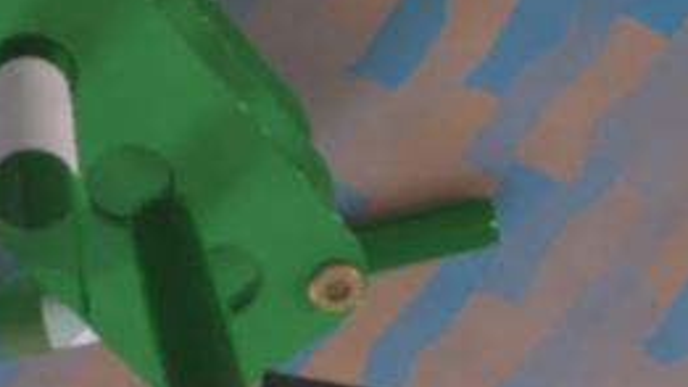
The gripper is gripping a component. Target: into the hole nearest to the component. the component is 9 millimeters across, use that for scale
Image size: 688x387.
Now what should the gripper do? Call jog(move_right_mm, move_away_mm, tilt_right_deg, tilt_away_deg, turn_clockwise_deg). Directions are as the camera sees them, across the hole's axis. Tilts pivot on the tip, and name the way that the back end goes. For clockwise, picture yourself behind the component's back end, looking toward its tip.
jog(-3.3, -5.2, -2, 1, 0)
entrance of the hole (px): (128,186)
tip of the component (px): (162,220)
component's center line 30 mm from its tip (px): (195,345)
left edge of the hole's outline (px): (85,193)
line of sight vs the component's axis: 27.0°
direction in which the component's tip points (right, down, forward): [-0.18, -0.51, 0.84]
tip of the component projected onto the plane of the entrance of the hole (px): (162,219)
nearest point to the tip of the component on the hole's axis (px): (128,187)
